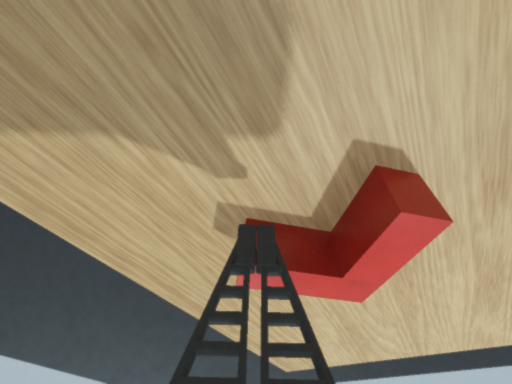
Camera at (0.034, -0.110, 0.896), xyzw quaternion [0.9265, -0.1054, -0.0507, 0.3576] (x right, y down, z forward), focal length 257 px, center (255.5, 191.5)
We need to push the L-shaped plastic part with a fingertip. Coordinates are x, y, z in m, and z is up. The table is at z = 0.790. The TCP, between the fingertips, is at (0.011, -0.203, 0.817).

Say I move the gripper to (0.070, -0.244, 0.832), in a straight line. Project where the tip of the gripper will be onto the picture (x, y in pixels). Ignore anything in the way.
(390, 287)

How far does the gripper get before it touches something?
All the way

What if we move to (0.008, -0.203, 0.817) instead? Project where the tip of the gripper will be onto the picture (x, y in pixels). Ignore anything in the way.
(250, 230)

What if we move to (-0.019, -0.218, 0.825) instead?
(207, 267)

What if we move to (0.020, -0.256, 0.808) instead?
(290, 269)

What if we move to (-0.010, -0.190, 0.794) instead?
(213, 184)

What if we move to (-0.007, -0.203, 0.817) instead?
(220, 234)

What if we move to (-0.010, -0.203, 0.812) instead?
(216, 225)

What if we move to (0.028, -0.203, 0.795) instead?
(289, 191)
